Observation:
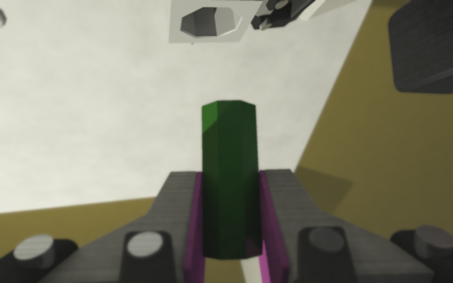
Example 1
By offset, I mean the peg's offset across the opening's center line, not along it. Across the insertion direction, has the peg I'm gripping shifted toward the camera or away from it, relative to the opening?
It has shifted toward the camera.

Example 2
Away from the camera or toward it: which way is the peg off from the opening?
toward

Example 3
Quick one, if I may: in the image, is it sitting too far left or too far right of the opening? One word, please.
right

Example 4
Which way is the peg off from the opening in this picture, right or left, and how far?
Right, 1.8 mm

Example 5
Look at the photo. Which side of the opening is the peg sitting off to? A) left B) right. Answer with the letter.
B

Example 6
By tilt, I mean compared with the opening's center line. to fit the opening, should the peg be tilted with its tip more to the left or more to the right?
left

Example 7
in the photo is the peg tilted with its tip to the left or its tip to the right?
right

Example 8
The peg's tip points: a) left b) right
b

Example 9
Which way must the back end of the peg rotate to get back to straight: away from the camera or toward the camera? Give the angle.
Away from the camera, 5°
